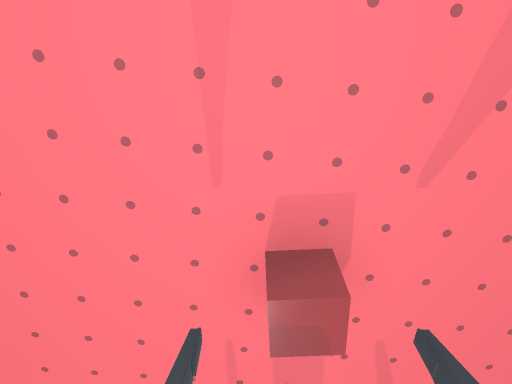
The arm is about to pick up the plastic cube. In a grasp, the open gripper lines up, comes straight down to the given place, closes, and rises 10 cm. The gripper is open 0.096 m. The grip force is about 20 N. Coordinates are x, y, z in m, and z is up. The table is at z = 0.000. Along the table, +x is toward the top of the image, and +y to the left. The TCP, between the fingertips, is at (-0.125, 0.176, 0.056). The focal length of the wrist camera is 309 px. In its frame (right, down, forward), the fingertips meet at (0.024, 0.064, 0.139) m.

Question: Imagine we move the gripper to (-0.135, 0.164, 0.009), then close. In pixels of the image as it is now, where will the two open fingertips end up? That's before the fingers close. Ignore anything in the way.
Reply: (235, 280) and (395, 281)

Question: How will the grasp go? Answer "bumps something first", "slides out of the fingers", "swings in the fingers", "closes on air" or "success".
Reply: success

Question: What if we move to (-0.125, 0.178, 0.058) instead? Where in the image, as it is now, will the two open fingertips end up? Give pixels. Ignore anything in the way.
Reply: (196, 339) and (413, 340)

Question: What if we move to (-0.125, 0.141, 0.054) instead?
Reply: (278, 331) and (488, 332)

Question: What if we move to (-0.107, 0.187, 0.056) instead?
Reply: (173, 303) and (398, 304)

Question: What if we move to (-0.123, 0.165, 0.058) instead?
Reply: (225, 334) and (442, 335)

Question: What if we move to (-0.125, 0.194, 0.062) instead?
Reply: (156, 347) and (379, 348)

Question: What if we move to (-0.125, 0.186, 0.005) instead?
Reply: (198, 263) and (358, 263)
